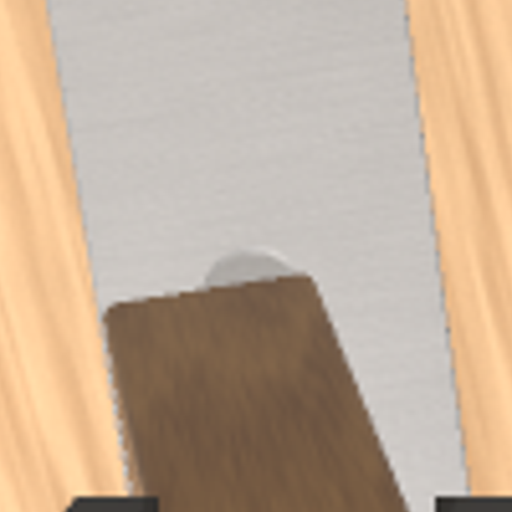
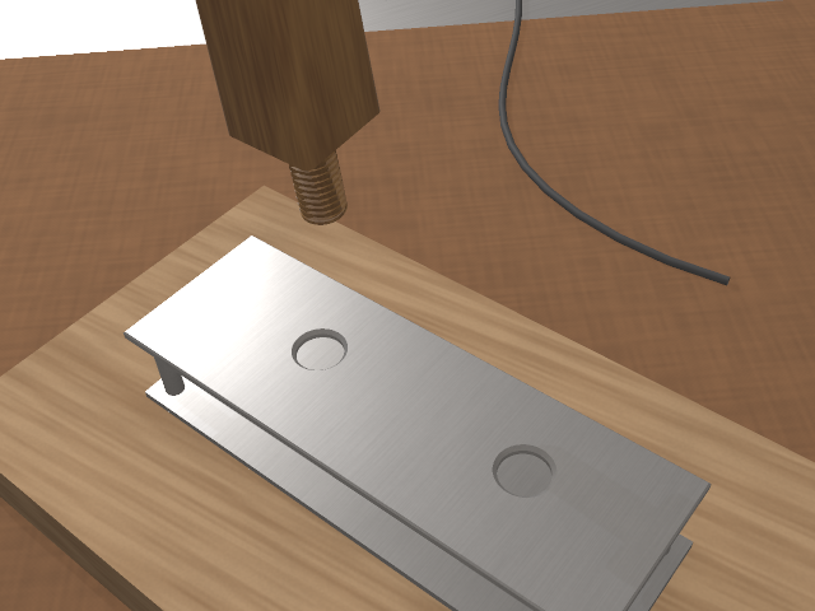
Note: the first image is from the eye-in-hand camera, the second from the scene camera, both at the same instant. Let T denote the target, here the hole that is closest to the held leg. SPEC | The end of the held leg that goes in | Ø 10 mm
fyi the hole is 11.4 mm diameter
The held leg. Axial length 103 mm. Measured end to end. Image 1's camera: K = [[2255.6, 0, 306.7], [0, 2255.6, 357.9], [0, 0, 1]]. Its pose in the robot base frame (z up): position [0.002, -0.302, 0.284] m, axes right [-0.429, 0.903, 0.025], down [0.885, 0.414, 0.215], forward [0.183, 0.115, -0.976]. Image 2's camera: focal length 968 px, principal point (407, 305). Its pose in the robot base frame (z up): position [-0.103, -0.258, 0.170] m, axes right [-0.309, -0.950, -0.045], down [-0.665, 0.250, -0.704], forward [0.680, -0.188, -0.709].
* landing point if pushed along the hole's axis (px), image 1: (214, 279)

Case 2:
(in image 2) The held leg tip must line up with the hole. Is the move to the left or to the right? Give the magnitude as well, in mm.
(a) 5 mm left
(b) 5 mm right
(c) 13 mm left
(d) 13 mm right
a

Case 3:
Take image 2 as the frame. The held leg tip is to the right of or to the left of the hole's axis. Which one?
right
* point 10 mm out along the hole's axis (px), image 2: (314, 319)
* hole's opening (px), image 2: (319, 349)
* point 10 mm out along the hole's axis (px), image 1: (254, 313)

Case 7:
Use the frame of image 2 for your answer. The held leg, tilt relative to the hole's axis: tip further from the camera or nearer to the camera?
further

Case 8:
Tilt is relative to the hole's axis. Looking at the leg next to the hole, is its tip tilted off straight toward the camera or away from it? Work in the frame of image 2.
Its tip is tilted off away from the camera.
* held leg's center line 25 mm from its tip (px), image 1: (225, 398)
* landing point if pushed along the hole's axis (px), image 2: (342, 343)
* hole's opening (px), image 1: (254, 297)
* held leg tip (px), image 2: (324, 209)
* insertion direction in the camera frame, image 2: [0.04, 0.70, 0.71]
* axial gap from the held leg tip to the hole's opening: 41 mm
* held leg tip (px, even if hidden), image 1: (209, 346)

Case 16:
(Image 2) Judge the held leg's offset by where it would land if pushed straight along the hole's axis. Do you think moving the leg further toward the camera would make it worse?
No

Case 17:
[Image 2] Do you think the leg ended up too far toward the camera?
No
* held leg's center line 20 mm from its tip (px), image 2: (306, 132)
